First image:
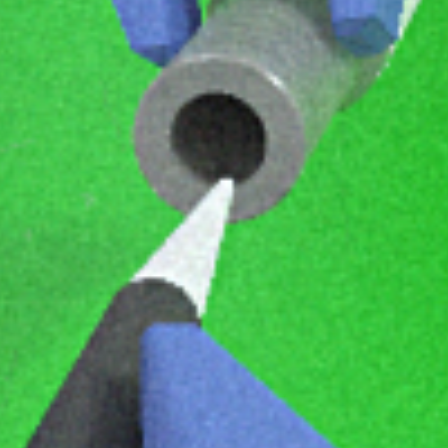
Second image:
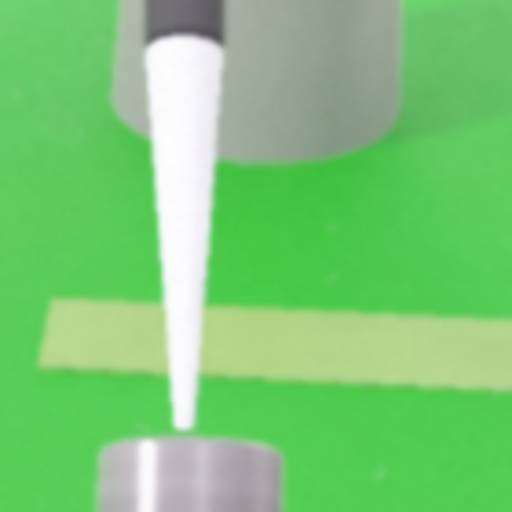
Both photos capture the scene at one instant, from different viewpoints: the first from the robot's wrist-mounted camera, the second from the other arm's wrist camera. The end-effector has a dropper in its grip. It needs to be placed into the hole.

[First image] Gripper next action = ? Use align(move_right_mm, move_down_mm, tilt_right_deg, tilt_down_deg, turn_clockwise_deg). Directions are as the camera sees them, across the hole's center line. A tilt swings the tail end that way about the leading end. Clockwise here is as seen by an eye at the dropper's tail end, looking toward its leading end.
align(-1.2, -3.3, -1, -1, 0)
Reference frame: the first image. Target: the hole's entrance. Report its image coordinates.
(217, 140)
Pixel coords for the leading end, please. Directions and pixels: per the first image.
(226, 185)
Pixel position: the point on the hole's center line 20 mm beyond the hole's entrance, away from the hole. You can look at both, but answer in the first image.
(172, 204)
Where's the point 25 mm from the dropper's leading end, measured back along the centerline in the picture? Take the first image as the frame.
(176, 280)
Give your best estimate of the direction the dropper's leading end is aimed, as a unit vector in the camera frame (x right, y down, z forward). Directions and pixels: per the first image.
[0.20, -0.24, 0.95]
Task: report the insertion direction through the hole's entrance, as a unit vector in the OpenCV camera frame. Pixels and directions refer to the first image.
[0.23, -0.21, 0.95]
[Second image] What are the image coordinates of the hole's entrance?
(191, 452)
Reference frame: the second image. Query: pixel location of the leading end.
(184, 429)
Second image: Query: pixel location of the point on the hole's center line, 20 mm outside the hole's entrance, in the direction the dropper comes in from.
(195, 218)
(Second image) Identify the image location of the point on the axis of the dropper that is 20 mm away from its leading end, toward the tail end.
(184, 201)
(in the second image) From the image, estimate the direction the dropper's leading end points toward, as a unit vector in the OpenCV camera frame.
[0.00, 0.98, -0.20]
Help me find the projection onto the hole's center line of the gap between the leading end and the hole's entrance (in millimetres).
2.6
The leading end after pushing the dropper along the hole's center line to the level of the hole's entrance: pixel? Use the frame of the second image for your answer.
(183, 459)
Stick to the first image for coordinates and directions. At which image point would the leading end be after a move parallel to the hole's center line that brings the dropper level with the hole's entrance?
(231, 177)
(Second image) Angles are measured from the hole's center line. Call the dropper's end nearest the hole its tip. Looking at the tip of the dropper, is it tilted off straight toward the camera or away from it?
Toward
